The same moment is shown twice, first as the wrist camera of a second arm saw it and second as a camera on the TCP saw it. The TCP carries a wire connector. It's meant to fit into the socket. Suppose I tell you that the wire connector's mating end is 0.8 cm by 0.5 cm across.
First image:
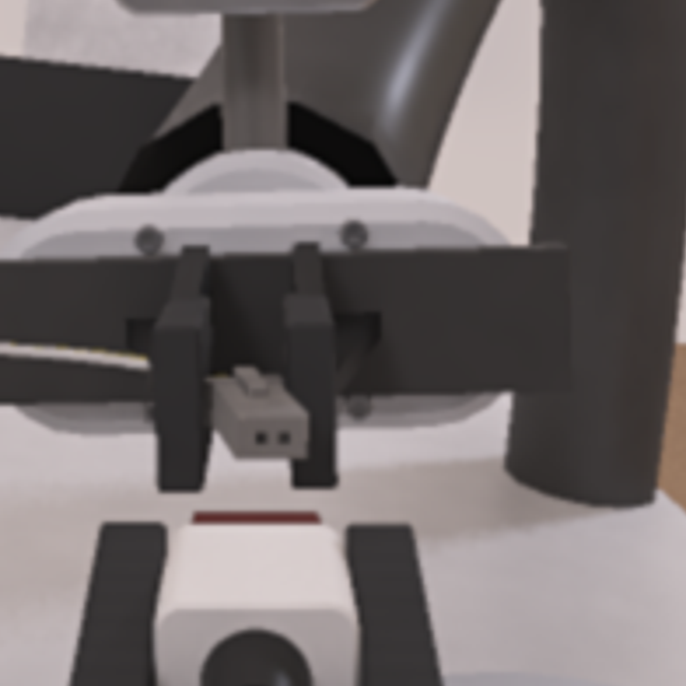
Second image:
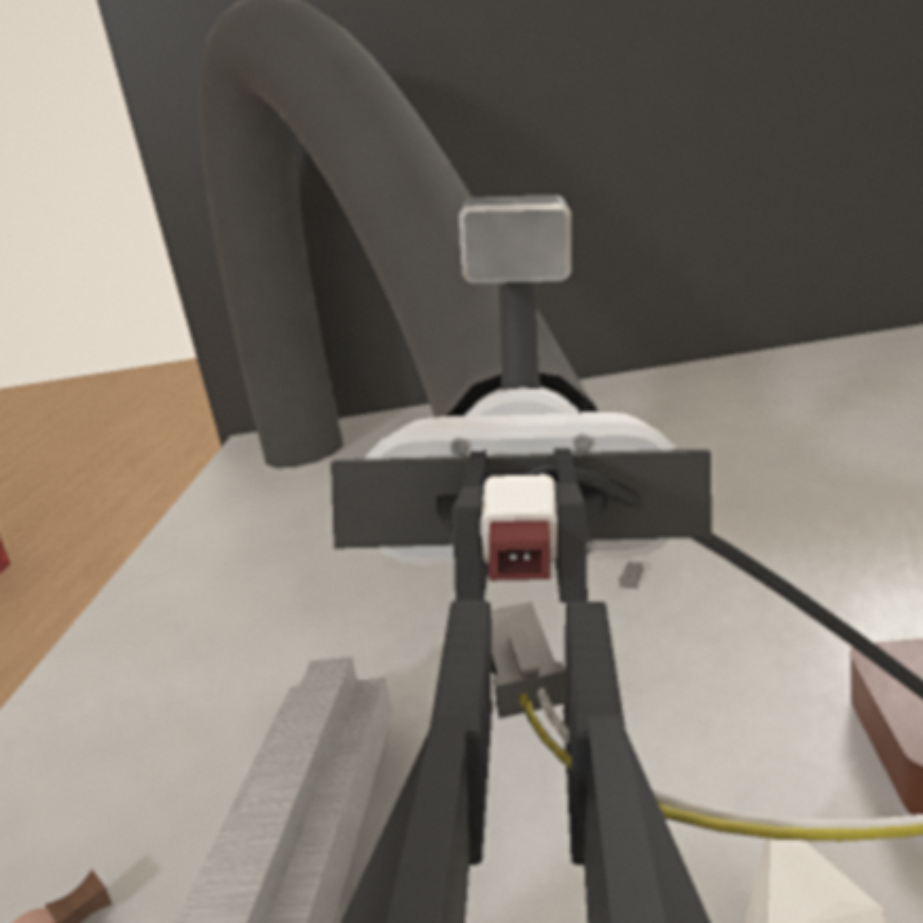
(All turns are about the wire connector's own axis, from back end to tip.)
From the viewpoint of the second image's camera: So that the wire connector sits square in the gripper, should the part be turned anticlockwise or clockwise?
clockwise

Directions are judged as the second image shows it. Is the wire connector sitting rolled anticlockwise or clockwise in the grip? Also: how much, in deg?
anticlockwise, 4°

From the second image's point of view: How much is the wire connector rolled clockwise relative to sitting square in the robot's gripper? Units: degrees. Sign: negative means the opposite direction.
-4
